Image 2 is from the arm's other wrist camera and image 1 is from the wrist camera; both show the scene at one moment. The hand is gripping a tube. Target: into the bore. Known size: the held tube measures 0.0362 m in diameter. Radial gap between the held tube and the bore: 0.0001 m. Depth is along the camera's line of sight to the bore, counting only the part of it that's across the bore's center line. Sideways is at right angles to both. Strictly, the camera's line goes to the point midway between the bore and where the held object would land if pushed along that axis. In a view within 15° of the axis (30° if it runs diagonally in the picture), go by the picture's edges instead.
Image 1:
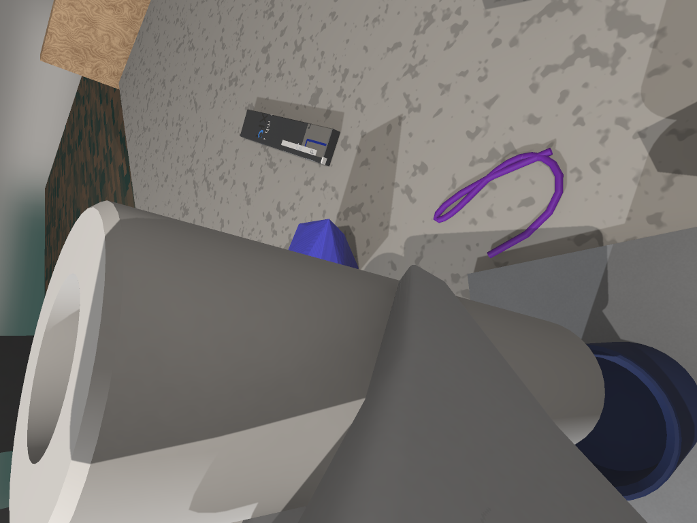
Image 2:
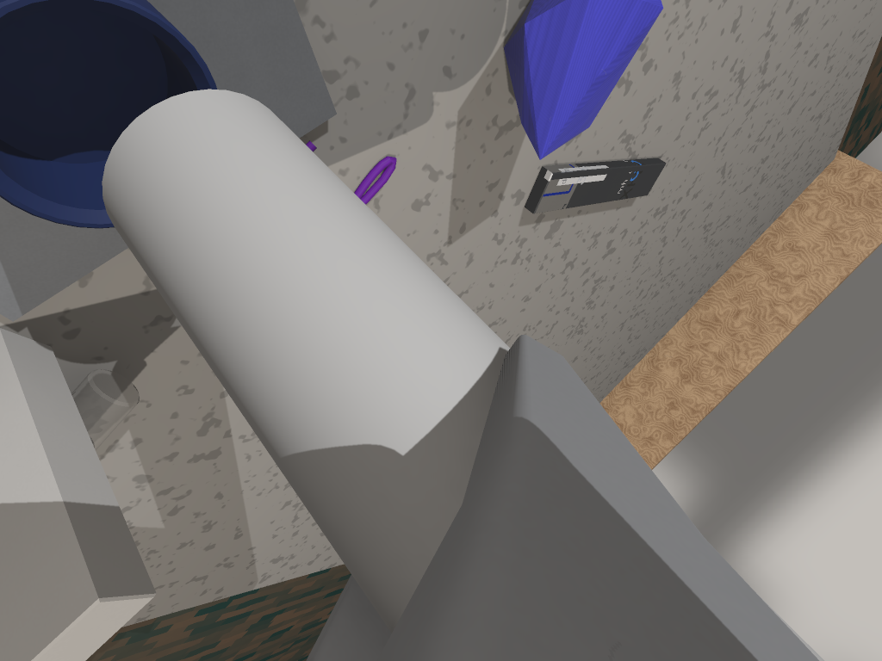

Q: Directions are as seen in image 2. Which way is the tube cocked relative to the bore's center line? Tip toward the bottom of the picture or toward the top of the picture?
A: Up
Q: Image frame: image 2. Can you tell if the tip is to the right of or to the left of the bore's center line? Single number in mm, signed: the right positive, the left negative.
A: 10.5
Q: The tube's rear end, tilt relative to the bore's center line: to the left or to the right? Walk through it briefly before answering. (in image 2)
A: Tip at (208, 182)
50 mm back along its center line: (361, 365)
If it were straight, that would be at (349, 354)
The difference has a component of 10.2 px to the right
At about 6.57 px/mm, that's 10.2 / 6.57 = 1.6 mm
Its rear end leans asin(1.6 / 50) = 2° that way, so its tip points to the left
Answer: Right
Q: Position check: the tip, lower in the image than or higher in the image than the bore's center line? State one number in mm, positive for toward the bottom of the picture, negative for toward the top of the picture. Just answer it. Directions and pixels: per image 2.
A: 9.6
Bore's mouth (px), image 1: (587, 419)
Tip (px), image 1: (534, 382)
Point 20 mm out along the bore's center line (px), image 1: (562, 430)
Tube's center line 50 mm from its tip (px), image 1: (431, 378)
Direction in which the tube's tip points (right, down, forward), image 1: [0.73, 0.20, 0.66]
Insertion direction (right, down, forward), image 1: [0.71, 0.11, 0.69]
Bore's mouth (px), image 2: (104, 126)
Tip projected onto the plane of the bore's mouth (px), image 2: (182, 151)
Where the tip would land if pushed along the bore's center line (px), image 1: (551, 379)
